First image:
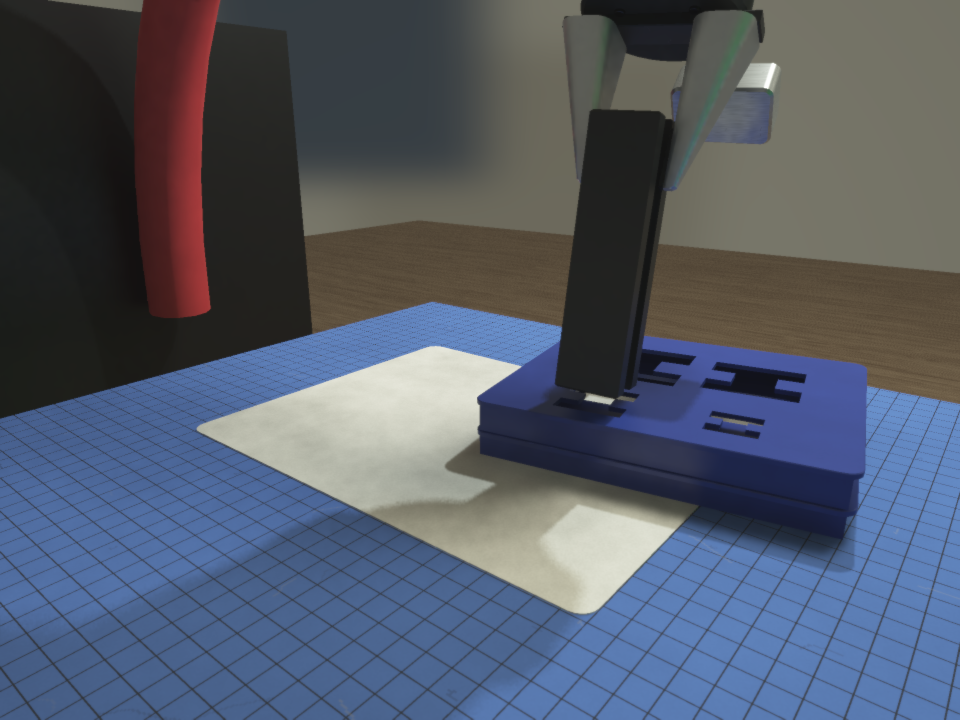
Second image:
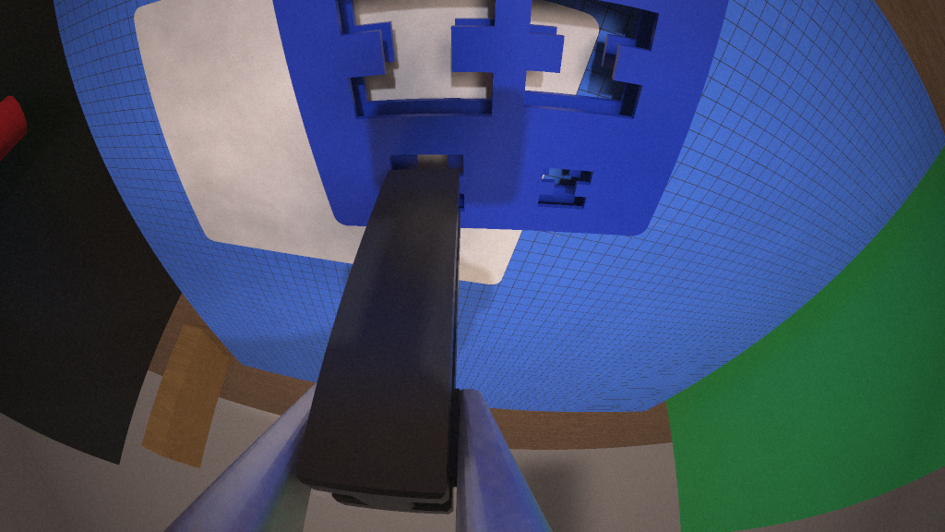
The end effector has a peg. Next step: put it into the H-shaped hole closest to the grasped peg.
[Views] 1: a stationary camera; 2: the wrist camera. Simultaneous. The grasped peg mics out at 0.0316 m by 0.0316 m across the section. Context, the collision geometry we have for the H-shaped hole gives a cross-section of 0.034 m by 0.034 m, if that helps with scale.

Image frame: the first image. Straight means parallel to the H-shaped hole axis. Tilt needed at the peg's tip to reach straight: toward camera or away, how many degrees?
Away, 6°

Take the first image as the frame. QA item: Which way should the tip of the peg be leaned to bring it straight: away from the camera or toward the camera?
The tip should be leaned 6° away from the camera.

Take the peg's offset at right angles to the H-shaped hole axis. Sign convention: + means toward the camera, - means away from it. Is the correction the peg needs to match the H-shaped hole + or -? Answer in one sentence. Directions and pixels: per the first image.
The correction is -.

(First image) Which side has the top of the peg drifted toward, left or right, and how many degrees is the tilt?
Right, 5°

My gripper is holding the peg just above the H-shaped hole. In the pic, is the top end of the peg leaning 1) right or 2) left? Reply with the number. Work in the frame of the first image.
1

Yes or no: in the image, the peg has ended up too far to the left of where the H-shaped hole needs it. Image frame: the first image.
Yes
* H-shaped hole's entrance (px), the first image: (596, 399)
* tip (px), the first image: (595, 386)
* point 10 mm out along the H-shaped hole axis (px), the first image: (597, 380)
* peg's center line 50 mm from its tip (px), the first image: (610, 286)
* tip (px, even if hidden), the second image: (426, 197)
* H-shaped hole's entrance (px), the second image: (428, 184)
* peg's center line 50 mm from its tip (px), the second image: (412, 273)
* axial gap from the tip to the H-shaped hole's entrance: 7.5 mm
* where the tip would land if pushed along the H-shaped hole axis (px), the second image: (428, 187)
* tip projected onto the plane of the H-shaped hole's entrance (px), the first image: (595, 401)
